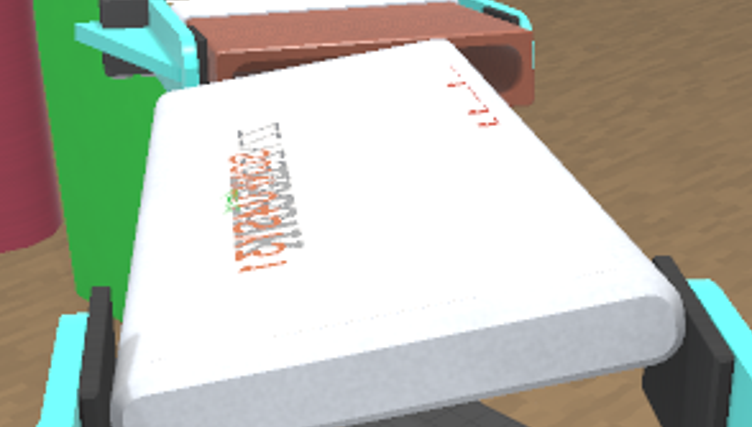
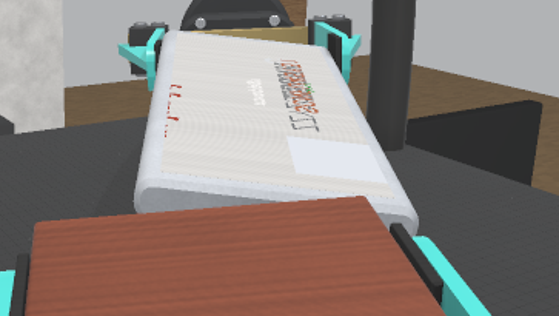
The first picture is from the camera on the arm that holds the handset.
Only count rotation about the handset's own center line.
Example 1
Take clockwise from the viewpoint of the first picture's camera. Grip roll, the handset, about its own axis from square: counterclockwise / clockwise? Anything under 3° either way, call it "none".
counterclockwise
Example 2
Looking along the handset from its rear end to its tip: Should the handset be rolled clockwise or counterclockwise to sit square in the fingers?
clockwise
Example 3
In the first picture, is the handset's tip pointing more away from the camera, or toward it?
away
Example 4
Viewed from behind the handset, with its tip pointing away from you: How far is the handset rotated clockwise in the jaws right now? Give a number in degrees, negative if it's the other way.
-9
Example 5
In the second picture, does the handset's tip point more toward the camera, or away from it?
toward
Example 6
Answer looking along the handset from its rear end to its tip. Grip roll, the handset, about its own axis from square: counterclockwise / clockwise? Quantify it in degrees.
counterclockwise, 9°
